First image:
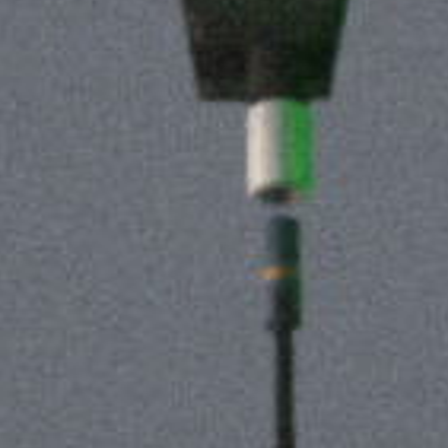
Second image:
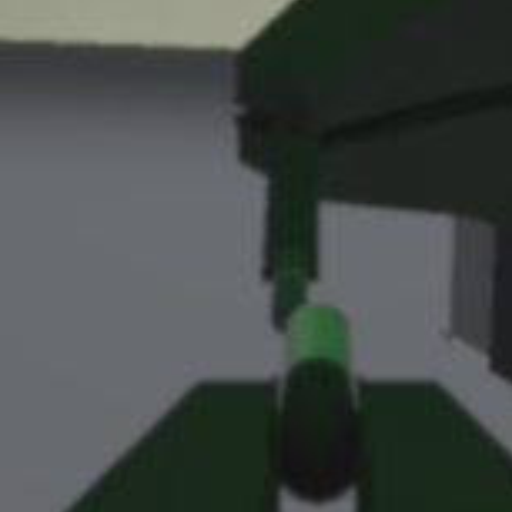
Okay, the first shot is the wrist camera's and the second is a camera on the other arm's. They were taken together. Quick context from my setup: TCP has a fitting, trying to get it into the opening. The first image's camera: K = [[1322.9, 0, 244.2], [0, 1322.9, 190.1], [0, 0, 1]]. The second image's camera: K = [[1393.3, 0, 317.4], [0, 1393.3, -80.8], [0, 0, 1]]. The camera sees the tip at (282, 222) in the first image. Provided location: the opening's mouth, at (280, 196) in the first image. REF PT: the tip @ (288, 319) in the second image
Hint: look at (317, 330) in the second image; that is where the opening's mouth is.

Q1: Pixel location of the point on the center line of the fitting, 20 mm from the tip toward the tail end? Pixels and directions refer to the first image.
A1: (284, 399)

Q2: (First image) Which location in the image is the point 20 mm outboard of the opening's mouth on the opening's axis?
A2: (282, 373)

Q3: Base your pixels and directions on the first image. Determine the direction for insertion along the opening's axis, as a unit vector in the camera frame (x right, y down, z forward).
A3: [0.00, -0.91, 0.41]

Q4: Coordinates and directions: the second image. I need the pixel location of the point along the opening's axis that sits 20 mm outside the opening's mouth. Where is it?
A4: (317, 235)

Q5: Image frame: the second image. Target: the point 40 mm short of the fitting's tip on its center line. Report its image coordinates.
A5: (294, 153)

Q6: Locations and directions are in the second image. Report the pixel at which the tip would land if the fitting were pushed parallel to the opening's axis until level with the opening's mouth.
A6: (288, 329)

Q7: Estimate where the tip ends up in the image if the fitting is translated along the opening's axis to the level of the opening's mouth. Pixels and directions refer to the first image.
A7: (281, 207)

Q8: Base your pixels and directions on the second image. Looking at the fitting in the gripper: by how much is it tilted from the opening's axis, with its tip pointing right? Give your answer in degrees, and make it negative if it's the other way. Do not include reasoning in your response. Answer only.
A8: 0

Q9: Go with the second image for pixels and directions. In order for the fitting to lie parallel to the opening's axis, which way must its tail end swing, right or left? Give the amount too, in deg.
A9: 0°
